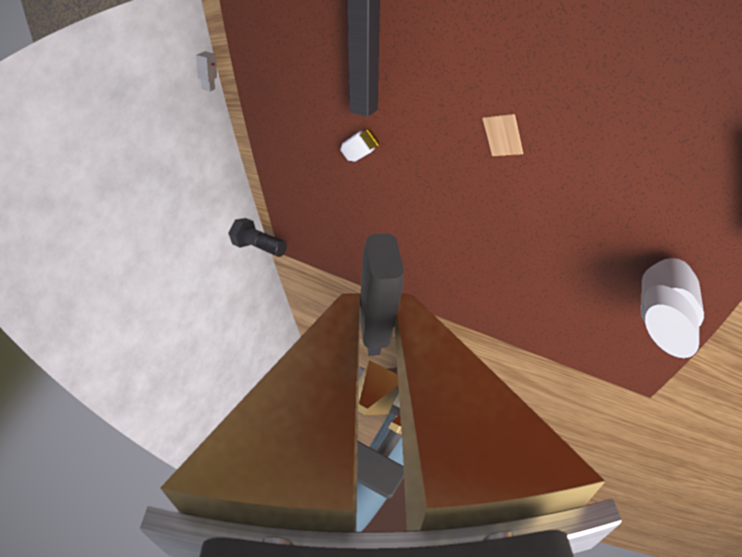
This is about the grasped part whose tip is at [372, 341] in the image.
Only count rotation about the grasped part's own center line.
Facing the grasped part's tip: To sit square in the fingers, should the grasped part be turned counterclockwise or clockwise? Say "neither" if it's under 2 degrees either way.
counterclockwise
